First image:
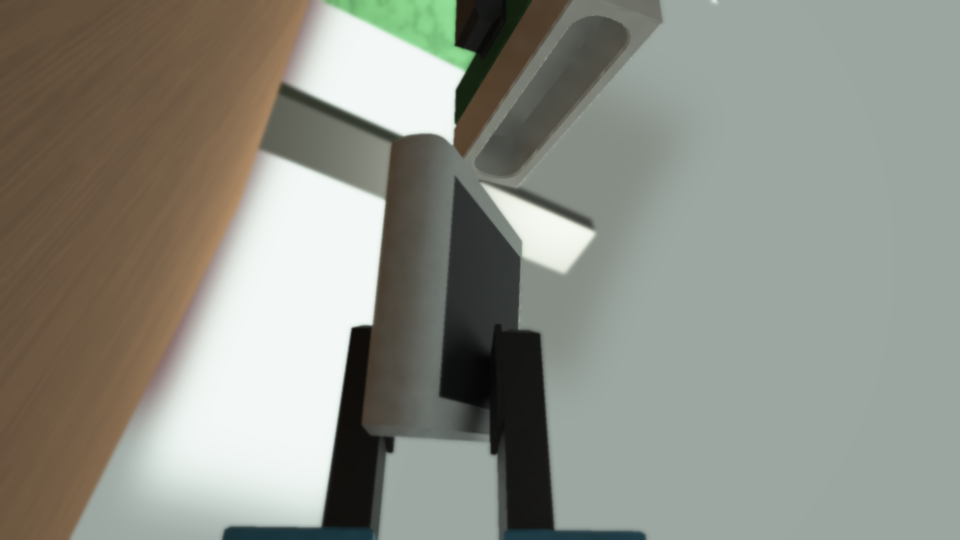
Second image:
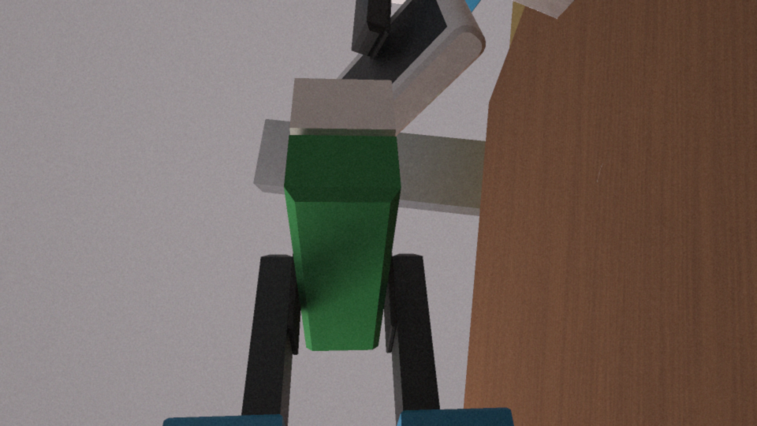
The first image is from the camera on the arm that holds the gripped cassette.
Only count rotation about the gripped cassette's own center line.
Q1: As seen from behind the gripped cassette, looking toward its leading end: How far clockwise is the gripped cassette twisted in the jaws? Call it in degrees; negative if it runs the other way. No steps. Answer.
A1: -20
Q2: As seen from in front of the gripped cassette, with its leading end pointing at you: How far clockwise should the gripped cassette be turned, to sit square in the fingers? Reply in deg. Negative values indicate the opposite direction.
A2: -20
